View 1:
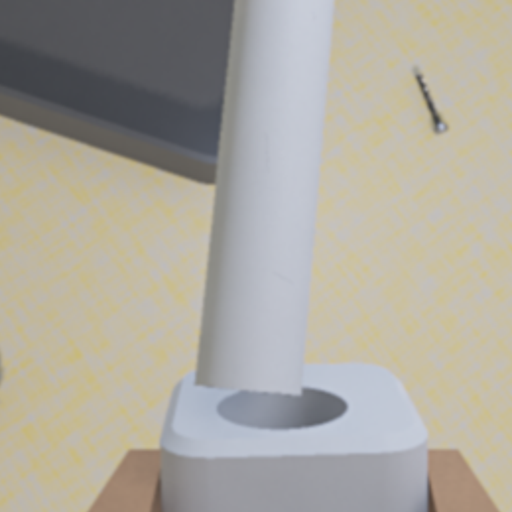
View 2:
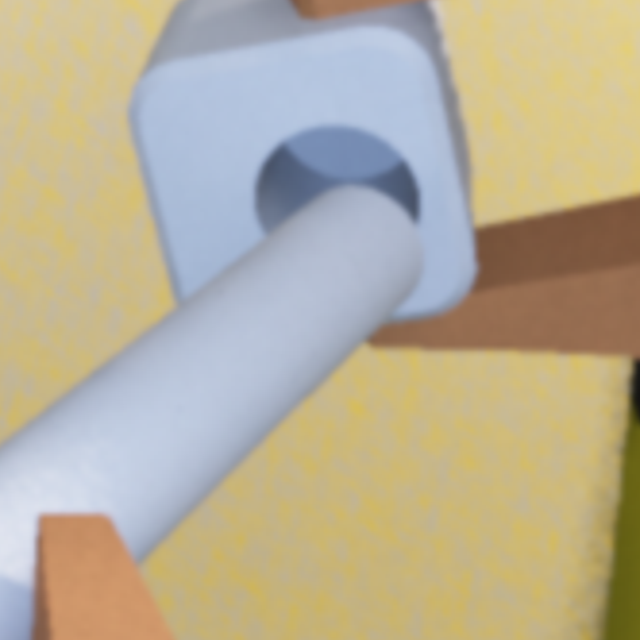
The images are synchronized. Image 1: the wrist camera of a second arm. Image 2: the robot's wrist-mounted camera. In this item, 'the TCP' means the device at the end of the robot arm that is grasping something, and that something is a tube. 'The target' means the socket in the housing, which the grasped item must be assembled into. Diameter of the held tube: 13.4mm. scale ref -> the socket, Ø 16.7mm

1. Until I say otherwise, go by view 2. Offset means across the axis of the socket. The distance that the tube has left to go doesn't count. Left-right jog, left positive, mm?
2.9 mm
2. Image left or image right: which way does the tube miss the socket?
Image right
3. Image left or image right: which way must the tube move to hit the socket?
Image left
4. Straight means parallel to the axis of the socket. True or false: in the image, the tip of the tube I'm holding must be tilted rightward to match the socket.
False
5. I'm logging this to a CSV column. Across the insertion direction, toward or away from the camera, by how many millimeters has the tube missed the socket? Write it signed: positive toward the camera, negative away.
-3.6
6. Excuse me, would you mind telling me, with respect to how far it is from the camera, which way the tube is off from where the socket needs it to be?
Too far from the camera
